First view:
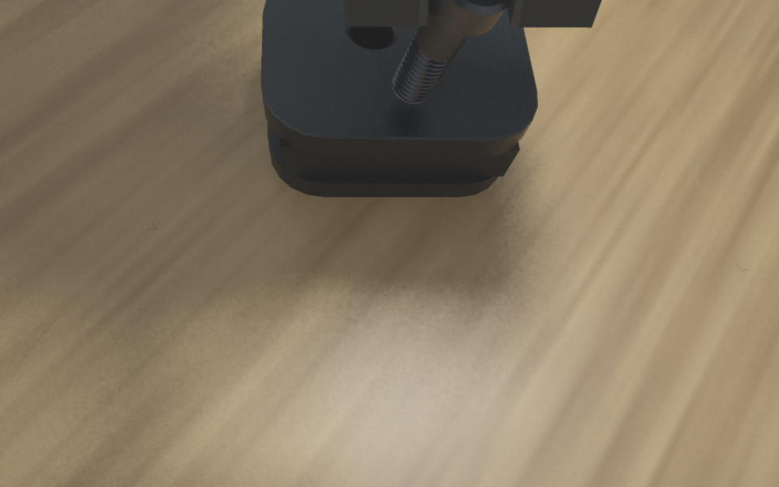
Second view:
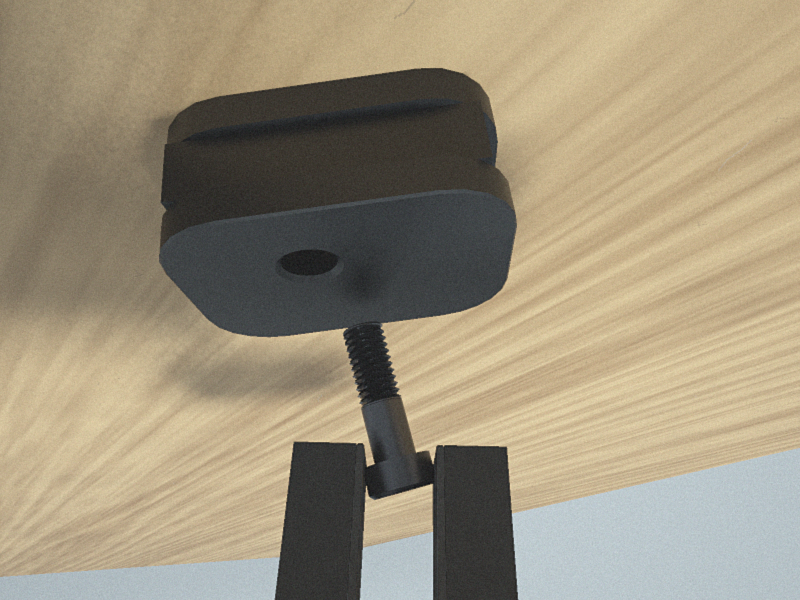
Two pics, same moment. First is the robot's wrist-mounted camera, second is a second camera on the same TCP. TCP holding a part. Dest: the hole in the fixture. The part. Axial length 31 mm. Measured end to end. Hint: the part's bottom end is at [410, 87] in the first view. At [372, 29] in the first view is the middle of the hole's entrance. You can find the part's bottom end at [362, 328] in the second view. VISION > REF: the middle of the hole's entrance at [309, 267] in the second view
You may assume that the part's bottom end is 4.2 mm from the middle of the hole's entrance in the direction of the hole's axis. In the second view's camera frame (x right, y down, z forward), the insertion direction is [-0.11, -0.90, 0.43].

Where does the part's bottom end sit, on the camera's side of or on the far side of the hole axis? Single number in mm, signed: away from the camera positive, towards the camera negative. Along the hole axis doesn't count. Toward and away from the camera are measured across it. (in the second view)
17.6
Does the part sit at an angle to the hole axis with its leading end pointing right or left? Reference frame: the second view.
Left
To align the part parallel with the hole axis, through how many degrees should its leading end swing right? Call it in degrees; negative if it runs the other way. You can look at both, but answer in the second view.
9
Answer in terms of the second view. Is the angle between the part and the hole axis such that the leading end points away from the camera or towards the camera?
Towards
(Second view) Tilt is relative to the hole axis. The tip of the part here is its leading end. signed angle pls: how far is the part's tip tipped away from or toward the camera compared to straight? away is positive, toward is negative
-7°
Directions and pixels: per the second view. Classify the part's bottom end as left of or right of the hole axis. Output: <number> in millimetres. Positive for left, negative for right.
-8.4
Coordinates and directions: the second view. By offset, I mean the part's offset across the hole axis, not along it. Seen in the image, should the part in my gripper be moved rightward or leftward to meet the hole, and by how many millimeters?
Leftward, 8.4 mm
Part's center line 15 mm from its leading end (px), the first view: [437, 40]
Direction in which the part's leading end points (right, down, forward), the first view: [-0.27, 0.26, 0.93]
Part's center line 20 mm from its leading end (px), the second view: [388, 431]
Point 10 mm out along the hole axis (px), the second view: [312, 321]
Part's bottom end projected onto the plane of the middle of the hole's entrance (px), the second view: [360, 308]
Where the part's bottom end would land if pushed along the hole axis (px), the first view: [406, 101]
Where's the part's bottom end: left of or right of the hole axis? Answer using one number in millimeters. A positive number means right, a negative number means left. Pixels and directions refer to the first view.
9.7
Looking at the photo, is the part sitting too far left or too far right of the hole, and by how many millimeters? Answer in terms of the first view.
Too far right, 9.7 mm
